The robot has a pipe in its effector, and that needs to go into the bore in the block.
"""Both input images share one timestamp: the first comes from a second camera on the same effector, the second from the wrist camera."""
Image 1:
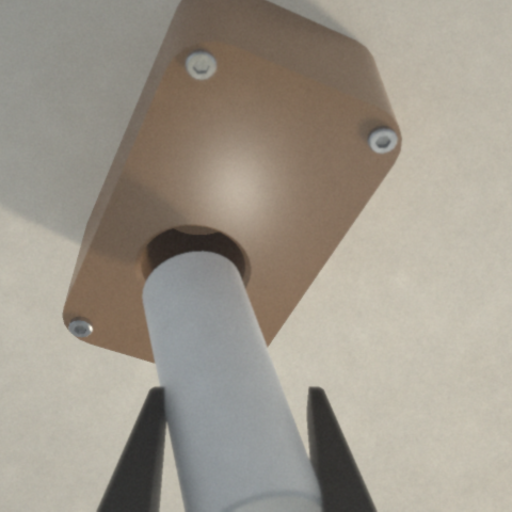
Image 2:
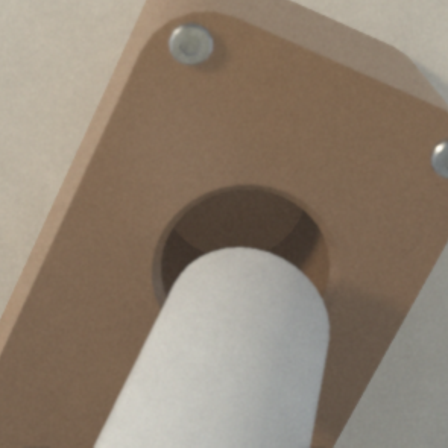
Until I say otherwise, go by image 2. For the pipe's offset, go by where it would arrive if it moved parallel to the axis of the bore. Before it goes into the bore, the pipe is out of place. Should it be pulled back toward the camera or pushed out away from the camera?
Pulled back
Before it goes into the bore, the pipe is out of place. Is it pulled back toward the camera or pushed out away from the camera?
Pushed out
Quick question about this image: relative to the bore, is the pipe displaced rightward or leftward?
It's displaced leftward.
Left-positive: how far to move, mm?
-0.7 mm
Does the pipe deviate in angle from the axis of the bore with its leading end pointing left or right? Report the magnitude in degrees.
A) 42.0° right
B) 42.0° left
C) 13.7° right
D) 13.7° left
C
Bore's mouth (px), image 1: (192, 270)
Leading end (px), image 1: (192, 290)
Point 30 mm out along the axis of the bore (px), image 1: (185, 374)
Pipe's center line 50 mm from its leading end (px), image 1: (252, 500)
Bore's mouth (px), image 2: (245, 272)
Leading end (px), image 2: (247, 322)
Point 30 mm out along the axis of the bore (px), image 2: (264, 403)
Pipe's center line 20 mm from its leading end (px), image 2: (216, 415)
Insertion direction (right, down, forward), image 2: [0.00, -0.23, 0.97]
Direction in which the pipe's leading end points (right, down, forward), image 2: [0.24, -0.23, 0.94]
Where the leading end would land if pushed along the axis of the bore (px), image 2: (242, 288)
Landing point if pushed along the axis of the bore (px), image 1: (194, 262)
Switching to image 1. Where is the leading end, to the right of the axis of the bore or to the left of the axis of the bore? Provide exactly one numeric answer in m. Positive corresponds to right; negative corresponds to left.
+0.0002
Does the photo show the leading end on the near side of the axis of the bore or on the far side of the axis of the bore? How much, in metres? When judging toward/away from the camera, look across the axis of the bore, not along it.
Near side, 0.0024 m
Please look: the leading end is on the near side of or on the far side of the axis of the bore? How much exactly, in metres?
Near side, 0.0024 m
